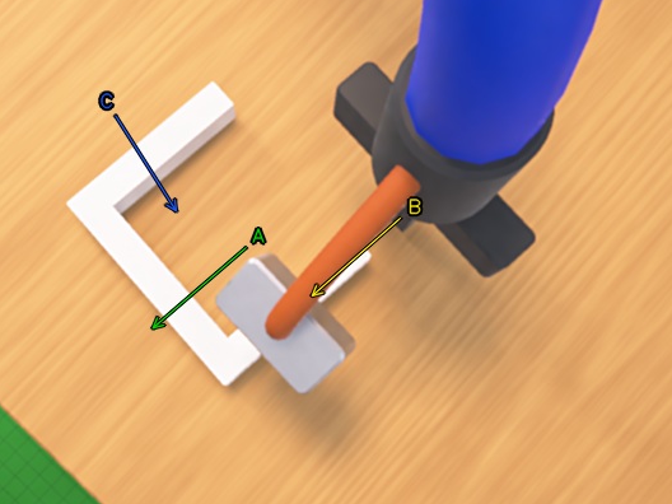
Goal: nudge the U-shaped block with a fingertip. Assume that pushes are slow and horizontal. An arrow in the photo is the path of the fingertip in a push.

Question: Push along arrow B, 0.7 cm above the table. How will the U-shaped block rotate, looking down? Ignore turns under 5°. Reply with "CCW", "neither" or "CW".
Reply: CW
